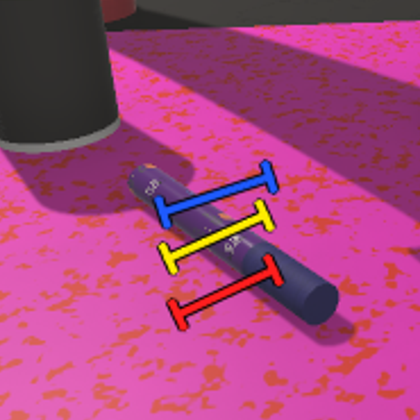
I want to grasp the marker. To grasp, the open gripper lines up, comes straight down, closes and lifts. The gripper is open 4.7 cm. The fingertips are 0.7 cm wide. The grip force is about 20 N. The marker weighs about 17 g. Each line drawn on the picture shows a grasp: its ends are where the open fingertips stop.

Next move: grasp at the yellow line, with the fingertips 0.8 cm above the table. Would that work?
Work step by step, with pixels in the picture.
Open fingertips: [168, 258] and [264, 215]
Way in: clear.
The fingers overlap it by 0.8 cm from their tips.
Width at the pads: 1.5 cm
Once gripped, the pads press on it about 5° from head-on.
Weight: about 17 g
Center of mass: [220, 234], 0.0 cm horizontally from the middle of where it's gripped
The pads can hold that.
Answer: Yes
